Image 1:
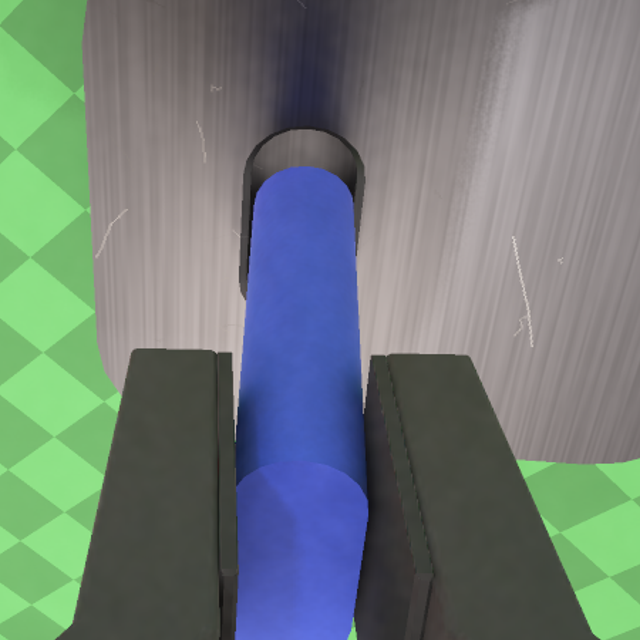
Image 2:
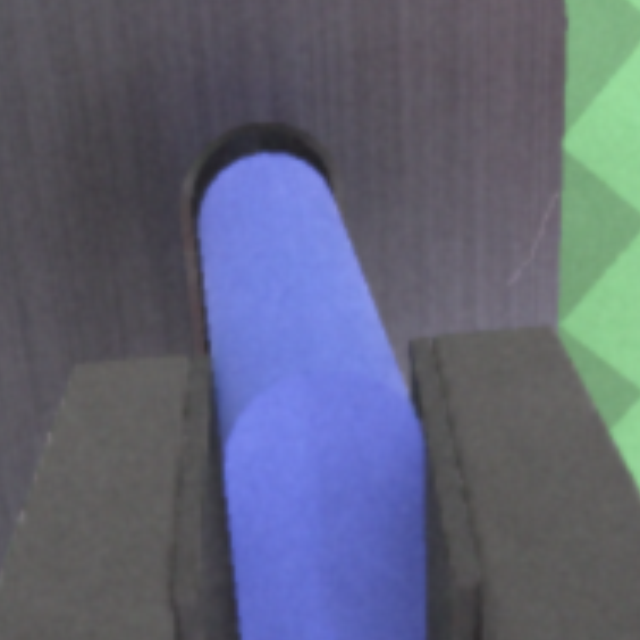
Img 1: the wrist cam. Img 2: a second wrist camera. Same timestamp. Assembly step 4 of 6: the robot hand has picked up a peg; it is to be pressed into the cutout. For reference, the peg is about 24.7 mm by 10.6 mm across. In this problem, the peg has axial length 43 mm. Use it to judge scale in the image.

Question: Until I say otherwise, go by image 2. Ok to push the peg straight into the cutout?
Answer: Yes. It's lined up and straight, so slide it straight in.
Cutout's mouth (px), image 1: (299, 231)
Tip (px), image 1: (299, 262)
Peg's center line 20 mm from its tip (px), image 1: (296, 382)
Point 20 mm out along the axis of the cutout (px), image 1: (297, 345)
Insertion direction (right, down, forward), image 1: [0.09, -0.59, 0.80]
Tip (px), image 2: (273, 310)
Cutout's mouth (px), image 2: (269, 291)
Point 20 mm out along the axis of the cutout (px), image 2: (289, 382)
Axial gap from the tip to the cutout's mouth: 5.5 mm
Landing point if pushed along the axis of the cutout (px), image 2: (268, 287)
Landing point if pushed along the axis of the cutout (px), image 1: (299, 234)

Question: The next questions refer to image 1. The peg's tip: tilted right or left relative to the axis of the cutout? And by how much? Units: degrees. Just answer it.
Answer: 0 deg
